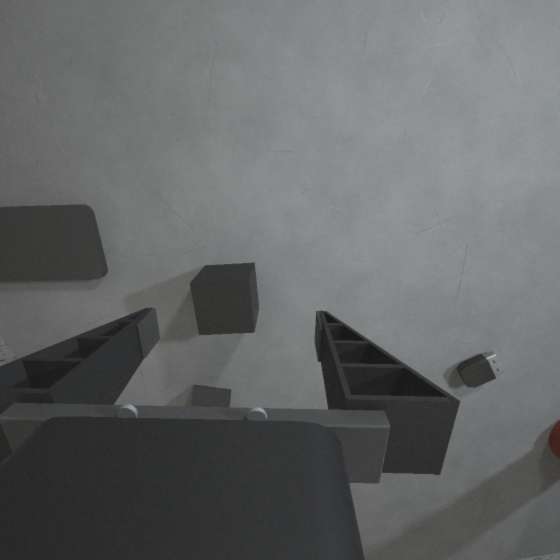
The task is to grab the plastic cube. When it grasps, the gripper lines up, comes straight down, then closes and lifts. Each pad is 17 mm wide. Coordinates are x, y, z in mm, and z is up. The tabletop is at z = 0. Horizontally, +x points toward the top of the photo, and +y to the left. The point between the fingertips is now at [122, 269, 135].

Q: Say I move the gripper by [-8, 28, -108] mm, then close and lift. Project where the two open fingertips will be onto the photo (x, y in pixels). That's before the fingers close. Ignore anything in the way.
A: [178, 271] and [270, 272]

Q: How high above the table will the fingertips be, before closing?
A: 28 mm

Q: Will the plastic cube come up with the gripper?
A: Yes.

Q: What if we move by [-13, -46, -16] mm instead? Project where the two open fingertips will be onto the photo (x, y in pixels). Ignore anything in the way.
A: [253, 330] and [392, 333]

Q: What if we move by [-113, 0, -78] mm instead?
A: [211, 394] and [301, 396]
